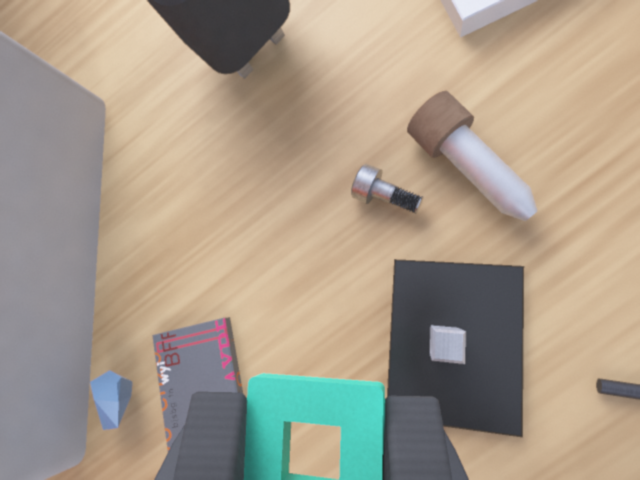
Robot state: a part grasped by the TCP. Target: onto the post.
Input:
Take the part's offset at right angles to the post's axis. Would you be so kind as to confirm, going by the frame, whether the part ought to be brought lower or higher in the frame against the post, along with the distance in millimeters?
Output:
Higher, 14.7 mm

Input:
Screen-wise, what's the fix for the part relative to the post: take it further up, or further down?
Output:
Take it further up on the screen.

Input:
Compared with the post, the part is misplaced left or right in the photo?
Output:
Left

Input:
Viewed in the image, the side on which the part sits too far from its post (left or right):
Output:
Left

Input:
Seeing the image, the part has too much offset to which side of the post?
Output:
The left

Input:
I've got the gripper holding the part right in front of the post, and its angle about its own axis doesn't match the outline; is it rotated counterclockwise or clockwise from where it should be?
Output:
It's rotated 2.5° counterclockwise from where it should be.
